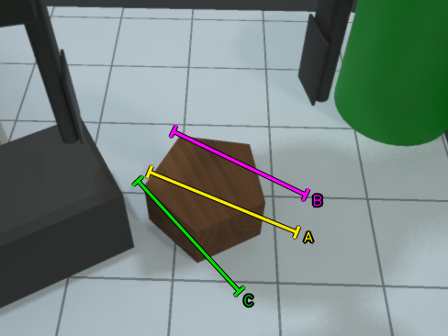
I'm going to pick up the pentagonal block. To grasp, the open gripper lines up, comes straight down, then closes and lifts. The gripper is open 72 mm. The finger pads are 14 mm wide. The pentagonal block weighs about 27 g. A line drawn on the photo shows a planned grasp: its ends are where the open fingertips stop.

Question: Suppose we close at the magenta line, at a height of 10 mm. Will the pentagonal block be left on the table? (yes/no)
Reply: yes
